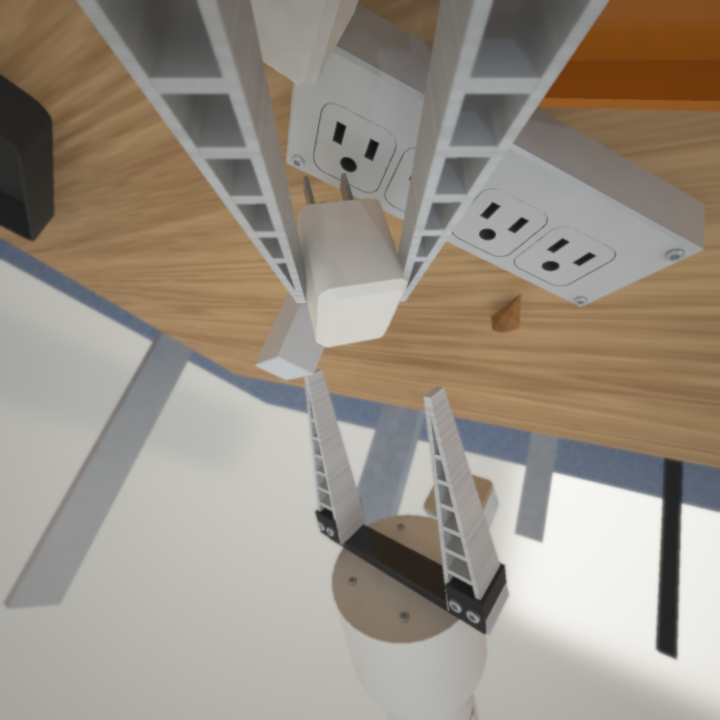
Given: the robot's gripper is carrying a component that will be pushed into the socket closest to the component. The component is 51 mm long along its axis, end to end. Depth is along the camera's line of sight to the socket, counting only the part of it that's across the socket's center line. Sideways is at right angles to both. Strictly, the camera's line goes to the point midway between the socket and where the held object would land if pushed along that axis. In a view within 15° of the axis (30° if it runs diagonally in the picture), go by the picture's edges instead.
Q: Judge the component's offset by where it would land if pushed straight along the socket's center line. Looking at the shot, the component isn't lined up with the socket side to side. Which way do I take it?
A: Right
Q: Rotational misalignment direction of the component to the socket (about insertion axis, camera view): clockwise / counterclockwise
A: counterclockwise
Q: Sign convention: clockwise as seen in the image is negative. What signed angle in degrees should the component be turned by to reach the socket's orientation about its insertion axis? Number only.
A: -8.0
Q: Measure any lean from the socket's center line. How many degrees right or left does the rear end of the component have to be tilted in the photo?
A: 30.1° left.
